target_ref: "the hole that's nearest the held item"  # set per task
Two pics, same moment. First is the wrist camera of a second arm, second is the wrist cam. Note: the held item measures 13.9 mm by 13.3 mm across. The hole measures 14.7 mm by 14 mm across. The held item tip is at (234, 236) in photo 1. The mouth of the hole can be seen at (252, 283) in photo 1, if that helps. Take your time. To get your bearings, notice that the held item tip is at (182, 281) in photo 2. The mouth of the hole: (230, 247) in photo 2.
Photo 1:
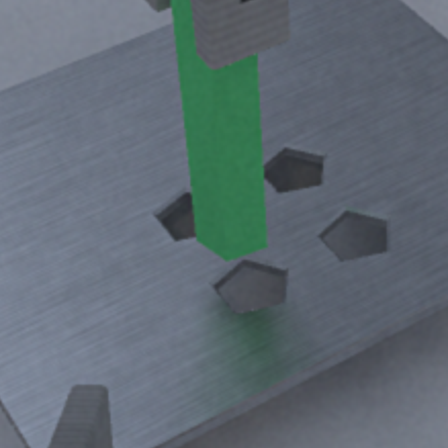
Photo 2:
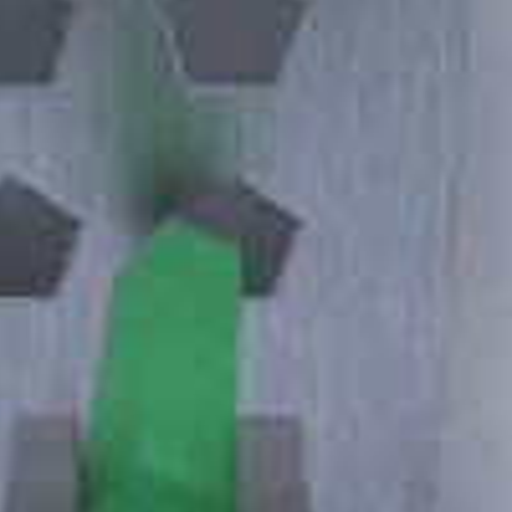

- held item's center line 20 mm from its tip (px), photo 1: (227, 153)
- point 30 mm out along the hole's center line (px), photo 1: (240, 169)
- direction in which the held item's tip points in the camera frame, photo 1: [0.00, 0.68, 0.73]
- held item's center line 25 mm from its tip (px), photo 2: (172, 378)
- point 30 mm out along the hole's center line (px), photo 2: (239, 373)
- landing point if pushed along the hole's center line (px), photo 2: (181, 247)
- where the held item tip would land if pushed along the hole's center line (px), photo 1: (237, 267)
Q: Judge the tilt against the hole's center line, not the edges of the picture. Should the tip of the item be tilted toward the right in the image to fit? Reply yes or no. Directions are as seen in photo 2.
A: no
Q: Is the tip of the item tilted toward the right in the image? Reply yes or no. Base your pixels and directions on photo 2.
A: yes
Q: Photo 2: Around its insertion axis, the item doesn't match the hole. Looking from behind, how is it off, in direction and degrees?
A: Counter-clockwise by 13.0°
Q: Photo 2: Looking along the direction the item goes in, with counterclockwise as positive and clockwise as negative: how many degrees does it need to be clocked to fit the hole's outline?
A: -13.0°
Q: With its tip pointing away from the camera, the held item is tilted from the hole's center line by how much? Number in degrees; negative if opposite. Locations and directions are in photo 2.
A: 3.2
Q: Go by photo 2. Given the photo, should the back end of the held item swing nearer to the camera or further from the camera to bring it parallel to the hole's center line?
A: further
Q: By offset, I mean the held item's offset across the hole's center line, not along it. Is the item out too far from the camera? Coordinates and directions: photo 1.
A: Yes
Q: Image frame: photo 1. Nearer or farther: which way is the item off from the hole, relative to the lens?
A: Farther
